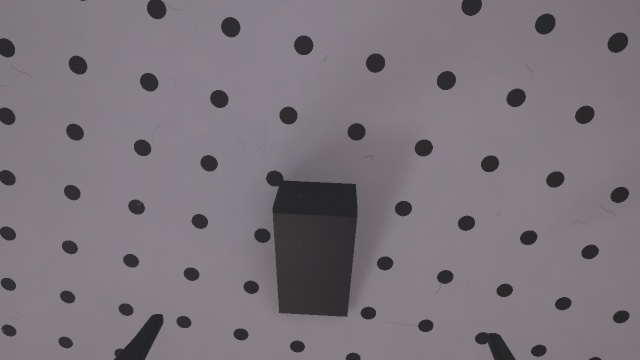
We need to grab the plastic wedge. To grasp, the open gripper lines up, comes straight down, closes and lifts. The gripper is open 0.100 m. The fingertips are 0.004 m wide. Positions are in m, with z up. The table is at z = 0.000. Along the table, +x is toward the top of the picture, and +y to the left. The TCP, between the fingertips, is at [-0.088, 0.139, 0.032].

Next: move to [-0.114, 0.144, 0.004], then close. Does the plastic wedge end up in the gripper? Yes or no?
No
